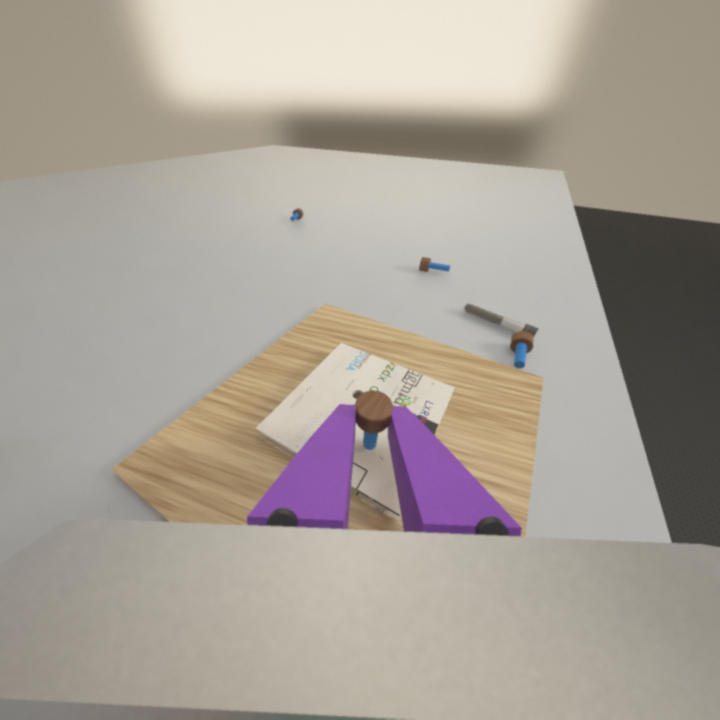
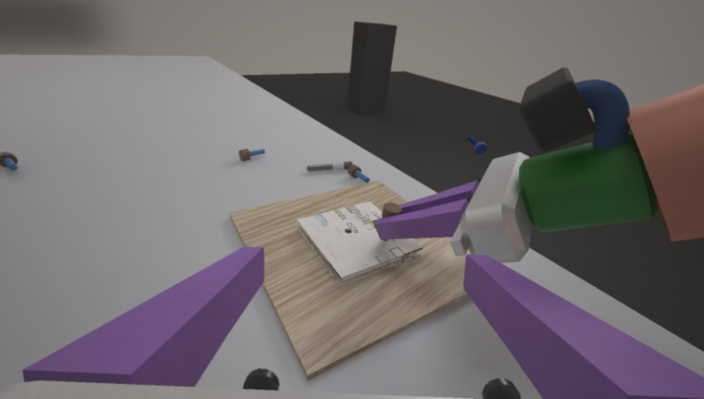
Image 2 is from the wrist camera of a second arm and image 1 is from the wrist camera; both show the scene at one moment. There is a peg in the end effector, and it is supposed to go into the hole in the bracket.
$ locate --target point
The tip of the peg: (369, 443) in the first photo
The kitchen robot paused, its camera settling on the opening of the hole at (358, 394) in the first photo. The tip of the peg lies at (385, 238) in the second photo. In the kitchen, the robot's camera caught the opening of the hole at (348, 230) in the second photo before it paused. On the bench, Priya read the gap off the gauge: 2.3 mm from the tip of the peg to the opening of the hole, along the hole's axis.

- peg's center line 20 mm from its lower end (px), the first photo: (372, 420)
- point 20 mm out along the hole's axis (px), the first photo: (358, 369)
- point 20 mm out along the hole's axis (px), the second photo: (350, 211)
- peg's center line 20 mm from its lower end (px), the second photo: (389, 219)
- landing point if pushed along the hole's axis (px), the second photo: (384, 240)
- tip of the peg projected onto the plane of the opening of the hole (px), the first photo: (369, 445)
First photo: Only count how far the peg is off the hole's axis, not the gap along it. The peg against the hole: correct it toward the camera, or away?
away
